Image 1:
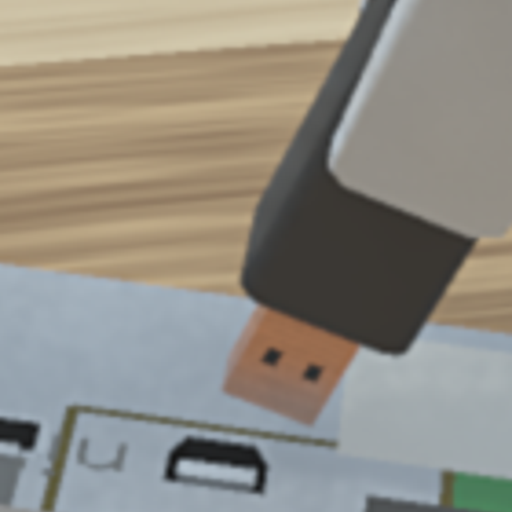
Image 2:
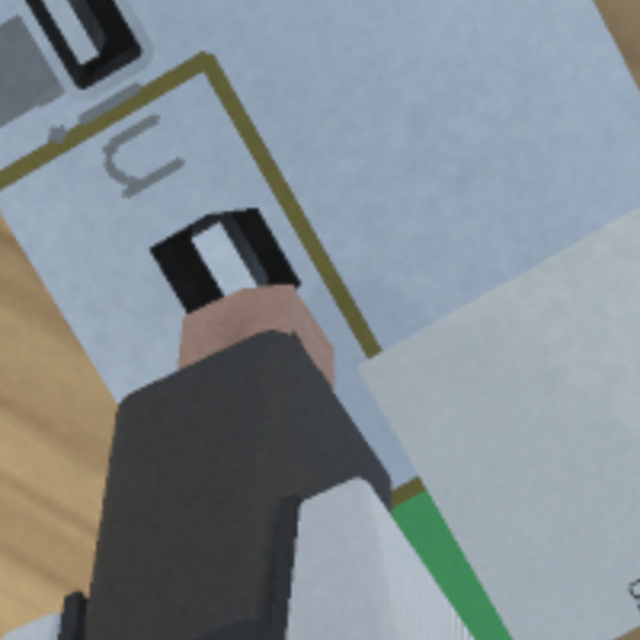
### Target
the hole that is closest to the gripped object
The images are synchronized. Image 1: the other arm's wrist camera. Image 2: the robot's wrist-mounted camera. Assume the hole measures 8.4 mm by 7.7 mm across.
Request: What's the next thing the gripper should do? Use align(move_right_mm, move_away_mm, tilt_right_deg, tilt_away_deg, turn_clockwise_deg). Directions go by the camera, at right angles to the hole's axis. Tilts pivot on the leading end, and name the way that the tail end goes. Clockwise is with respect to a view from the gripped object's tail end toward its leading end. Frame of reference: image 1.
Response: align(-3.4, -0.6, -16, 14, 0)
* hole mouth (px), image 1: x=217, y=463
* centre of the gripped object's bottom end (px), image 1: x=271, y=381
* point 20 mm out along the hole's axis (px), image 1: x=246, y=249
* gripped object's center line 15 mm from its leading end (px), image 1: x=344, y=255
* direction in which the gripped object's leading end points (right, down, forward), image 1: [-0.32, 0.61, 0.72]
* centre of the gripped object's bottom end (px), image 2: x=264, y=338
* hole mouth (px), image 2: x=229, y=274
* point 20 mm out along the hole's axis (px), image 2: x=228, y=335
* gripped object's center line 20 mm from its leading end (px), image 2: x=250, y=525
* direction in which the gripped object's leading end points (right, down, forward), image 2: [0.02, -0.66, 0.75]
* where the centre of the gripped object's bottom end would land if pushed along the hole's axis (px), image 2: x=263, y=313
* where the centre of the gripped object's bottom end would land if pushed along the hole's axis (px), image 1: x=259, y=465
